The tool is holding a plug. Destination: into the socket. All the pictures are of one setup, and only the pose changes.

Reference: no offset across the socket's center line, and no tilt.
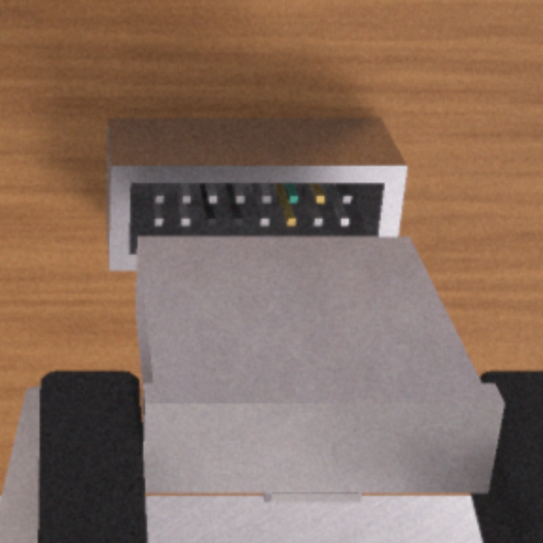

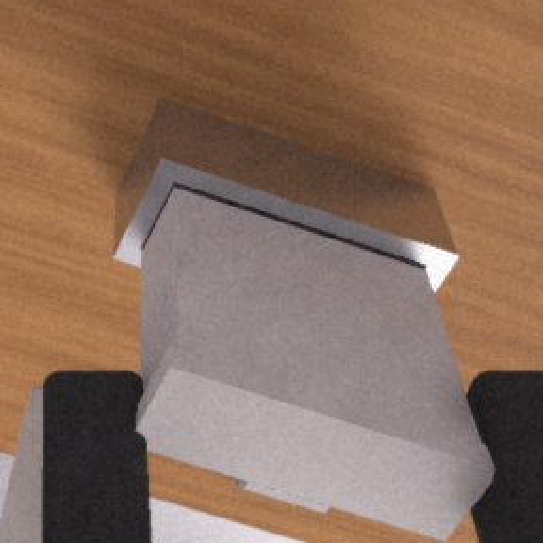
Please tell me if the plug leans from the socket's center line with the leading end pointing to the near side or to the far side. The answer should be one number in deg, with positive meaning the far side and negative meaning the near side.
0
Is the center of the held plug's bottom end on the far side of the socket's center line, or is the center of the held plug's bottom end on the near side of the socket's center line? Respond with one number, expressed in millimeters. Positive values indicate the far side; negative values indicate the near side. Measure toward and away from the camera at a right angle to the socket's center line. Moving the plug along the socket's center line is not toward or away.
0.1
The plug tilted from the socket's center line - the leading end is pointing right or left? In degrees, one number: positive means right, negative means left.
0
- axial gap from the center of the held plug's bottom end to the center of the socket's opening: 0.2 mm

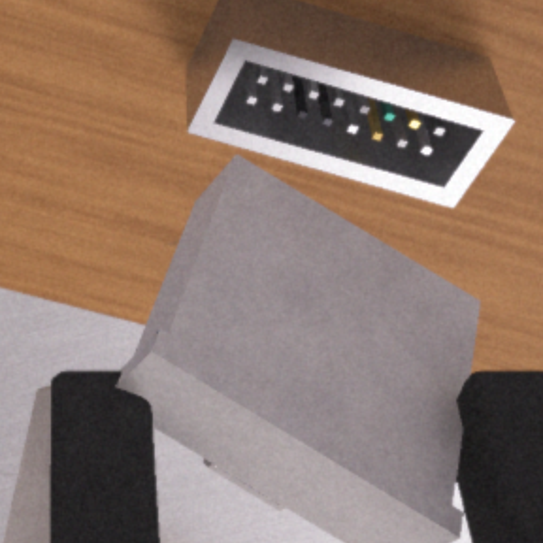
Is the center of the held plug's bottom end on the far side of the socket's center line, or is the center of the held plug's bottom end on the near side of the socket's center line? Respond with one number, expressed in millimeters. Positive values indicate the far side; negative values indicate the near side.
1.5
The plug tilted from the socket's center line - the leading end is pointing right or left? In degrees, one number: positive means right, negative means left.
18
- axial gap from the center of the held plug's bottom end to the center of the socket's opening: 13.0 mm

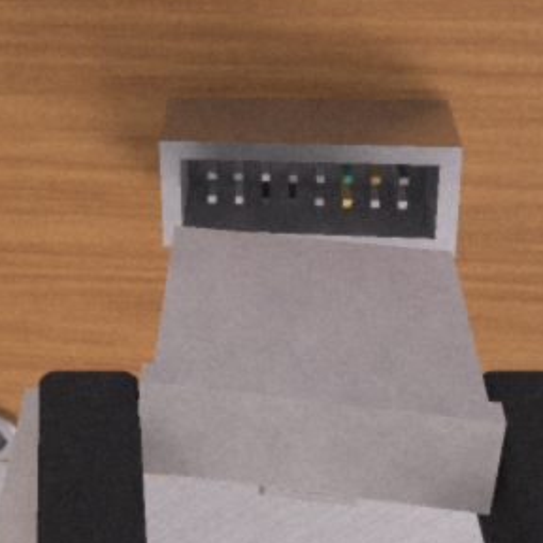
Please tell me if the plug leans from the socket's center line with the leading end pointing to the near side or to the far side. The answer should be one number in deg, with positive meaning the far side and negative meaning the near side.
0
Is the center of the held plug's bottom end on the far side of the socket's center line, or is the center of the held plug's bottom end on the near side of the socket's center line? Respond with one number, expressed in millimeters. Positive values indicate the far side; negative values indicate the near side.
2.0
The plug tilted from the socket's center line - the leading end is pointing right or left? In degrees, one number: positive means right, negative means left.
0
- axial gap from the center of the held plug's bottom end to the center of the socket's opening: 9.2 mm

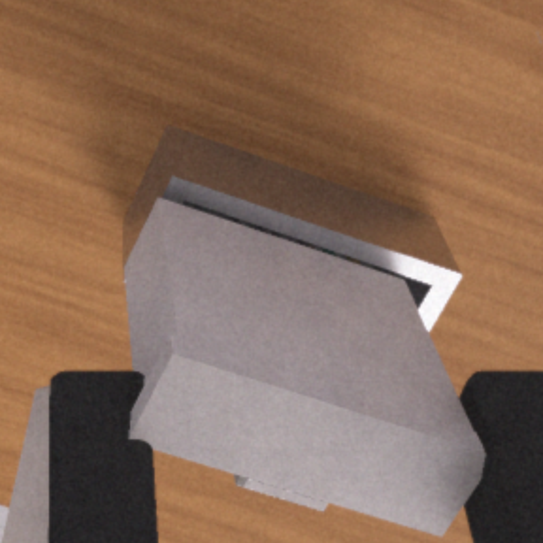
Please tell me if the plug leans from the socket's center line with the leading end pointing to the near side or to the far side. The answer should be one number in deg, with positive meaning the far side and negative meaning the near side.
-1
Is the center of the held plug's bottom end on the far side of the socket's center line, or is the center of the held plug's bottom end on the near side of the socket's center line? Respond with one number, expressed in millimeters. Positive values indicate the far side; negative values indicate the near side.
-1.7
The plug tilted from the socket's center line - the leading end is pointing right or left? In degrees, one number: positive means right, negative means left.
-2
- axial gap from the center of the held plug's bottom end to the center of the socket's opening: 0.6 mm
